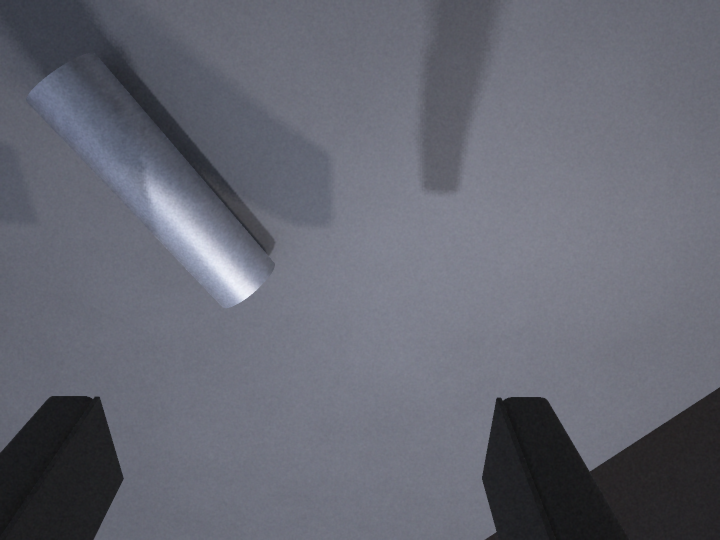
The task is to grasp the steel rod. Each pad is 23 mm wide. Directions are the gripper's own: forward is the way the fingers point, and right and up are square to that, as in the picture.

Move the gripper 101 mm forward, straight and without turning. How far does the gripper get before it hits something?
About 61 mm

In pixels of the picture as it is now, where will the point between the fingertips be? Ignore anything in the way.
(326, 240)

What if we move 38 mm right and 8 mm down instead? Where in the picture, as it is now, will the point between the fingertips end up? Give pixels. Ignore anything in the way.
(482, 468)
